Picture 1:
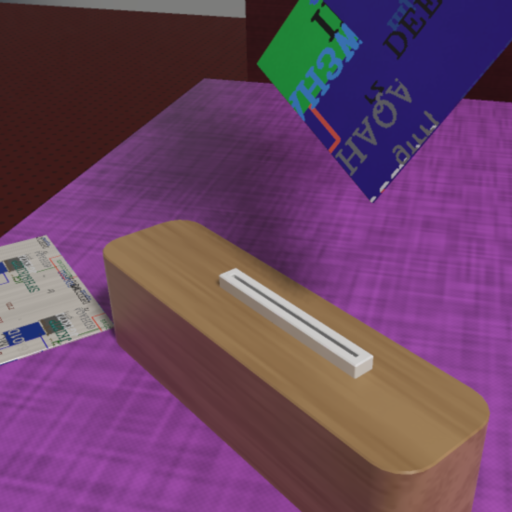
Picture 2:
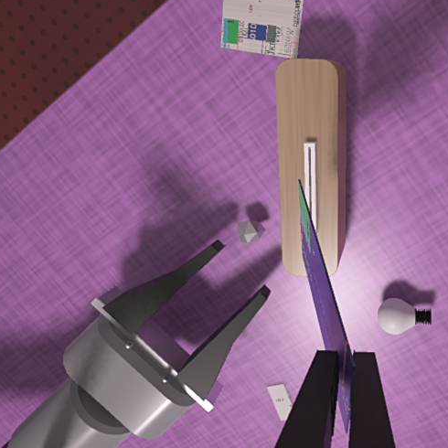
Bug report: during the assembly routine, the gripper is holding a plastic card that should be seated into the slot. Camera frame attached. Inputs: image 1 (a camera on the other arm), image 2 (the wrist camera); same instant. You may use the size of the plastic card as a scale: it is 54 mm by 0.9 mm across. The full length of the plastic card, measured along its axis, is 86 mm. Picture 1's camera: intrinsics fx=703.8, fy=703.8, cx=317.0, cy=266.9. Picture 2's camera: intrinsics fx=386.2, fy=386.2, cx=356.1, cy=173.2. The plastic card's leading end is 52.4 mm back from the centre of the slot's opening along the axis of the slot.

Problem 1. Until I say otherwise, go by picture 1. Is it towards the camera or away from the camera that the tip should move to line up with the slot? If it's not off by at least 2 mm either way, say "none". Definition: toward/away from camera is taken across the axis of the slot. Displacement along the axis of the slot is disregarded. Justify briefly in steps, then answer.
Picture 1: tip at (311, 129), slot at (289, 311)
Picture 2: tip at (301, 220), slot at (310, 190)
Let g be the gap along the axis, d the offset away from picture 1's camera, and s the offset to the right in picture 1
s ≈ 5.5 mm
In picture 1 it looks 46.1 mm out along the axis: 0.83 g + 0.56 d - 0.01 s = 46.1
In picture 2 it looks 14.6 mm out along the axis: 0.36 g - 0.93 d + 0.07 s = 14.6
Solving: g = 52.3 mm, d = 4.9 mm
Final answer: towards
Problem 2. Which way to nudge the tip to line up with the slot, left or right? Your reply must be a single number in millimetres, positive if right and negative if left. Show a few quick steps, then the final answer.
Tip at (311, 129), slot at (289, 311)
Gap along the axis ≈ 52.4 mm
Pushed straight in, it lands at (308, 302)
Its miss has a component of 19.0 px right
Scale that way ≈ 3.46 px/mm
Offset = 19.0 / 3.46 = 5.5 mm
Final answer: -5.5
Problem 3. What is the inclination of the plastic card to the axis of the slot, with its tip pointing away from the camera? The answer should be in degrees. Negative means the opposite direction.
+3
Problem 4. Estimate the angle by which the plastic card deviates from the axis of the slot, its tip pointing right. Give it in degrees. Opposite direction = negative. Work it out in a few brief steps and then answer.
Tip at (311, 129)
30 mm back along its center line: (384, 31)
If it were straight, that would be at (313, 5)
The difference has a component of 72.1 px right
At about 4.27 px/mm, that's 72.1 / 4.27 = 16.9 mm
Its back end leans asin(16.9 / 30) = 34° that way, so its tip points left
Final answer: -34
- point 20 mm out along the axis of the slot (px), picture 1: (289, 250)
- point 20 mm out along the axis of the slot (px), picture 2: (302, 200)
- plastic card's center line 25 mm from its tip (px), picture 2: (311, 260)
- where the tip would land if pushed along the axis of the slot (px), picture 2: (321, 190)
